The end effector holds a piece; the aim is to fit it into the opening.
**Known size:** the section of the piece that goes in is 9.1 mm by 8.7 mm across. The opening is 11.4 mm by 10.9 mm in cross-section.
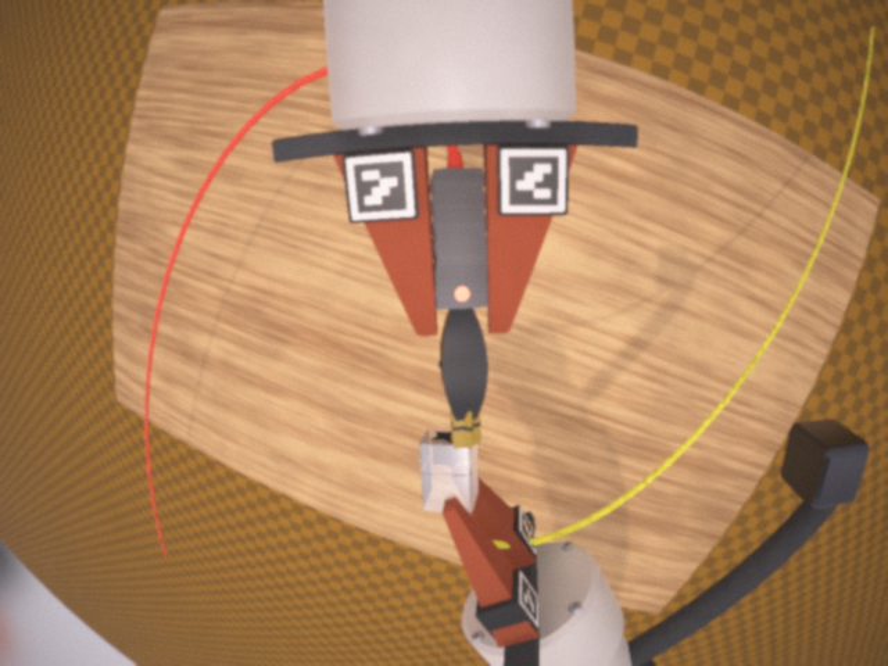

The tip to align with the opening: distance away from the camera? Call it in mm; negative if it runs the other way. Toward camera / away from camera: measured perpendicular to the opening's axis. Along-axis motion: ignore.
8.4

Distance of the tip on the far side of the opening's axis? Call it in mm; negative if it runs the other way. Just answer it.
-8.4

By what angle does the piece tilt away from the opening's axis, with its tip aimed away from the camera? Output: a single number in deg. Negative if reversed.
0

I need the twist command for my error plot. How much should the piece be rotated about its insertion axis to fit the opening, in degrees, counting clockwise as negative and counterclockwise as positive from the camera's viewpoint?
-16°

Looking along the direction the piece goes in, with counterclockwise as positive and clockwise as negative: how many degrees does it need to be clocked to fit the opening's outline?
-16°

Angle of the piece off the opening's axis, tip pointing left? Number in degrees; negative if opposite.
0
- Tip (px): (465, 444)
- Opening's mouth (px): (448, 435)
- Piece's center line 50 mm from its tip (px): (459, 275)
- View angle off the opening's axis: 69°
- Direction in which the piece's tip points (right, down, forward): [0.04, 0.99, 0.14]
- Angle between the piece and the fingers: 19°

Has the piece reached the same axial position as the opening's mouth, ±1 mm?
Yes
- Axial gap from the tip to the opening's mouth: 0.2 mm
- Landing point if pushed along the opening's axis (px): (465, 445)
